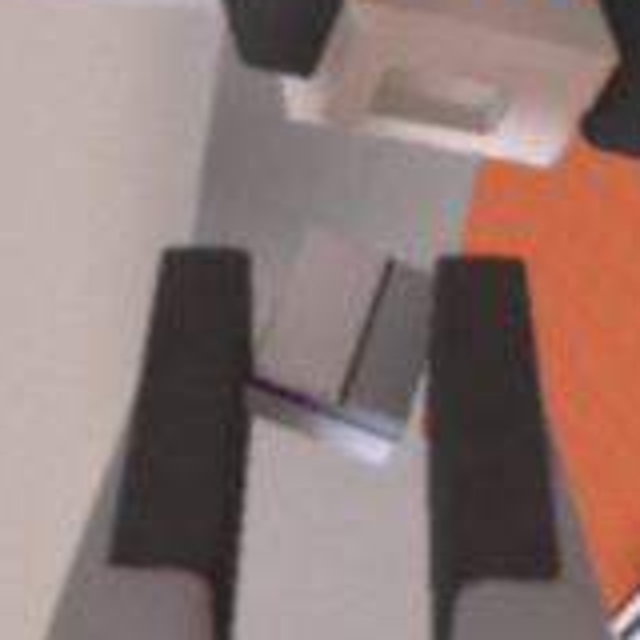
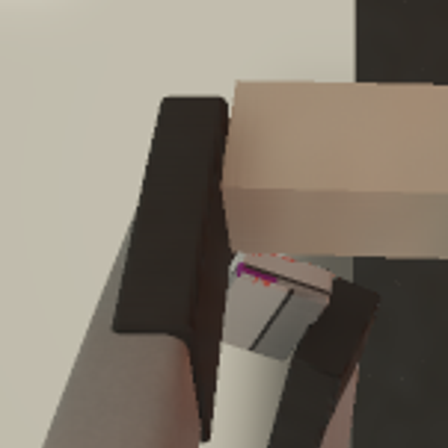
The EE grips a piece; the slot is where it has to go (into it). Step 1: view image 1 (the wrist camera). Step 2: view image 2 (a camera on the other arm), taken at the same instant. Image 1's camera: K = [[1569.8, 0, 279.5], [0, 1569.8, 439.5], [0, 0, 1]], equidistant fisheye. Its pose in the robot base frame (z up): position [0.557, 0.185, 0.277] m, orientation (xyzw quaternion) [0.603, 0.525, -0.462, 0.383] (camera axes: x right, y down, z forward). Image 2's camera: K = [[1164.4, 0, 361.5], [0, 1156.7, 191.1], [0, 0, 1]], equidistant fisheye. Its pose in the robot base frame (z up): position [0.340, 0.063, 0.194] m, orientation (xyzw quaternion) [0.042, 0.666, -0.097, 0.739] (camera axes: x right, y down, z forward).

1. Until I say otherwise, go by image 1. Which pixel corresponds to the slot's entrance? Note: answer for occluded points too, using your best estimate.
(441, 102)

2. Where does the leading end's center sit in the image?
(371, 271)

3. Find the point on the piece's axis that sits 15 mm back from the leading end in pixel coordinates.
(334, 373)

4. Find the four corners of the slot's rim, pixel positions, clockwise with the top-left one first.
(386, 64), (519, 92), (492, 138), (362, 113)

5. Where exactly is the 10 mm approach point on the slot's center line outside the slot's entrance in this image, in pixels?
(458, 165)

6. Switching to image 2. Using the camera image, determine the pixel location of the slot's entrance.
(349, 207)

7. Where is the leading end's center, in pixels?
(286, 272)

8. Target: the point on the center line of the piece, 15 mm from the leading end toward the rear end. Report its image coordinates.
(256, 317)

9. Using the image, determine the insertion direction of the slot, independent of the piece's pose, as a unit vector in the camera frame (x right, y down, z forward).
[-0.01, -0.62, -0.79]

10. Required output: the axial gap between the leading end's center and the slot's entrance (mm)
23.0

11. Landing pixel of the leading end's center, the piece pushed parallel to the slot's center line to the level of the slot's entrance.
(276, 179)

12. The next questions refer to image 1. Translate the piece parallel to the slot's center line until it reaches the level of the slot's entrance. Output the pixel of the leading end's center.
(340, 116)

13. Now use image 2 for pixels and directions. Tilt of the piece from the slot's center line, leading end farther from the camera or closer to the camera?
Closer

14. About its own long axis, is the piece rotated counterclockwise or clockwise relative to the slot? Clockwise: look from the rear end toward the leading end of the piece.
Counterclockwise

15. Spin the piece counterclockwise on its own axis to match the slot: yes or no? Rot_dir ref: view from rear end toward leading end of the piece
No

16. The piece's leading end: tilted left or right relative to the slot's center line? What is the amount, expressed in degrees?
22.8° right

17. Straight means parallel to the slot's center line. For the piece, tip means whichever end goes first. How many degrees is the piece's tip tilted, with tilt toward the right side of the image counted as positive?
22.8°

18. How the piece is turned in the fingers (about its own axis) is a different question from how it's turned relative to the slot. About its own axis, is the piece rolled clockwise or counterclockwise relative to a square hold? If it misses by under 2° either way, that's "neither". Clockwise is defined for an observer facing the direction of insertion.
Clockwise

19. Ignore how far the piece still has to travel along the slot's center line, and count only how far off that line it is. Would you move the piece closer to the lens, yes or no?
Yes

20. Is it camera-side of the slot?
No.

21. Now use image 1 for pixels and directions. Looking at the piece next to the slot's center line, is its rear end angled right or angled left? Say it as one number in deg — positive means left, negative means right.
19.7
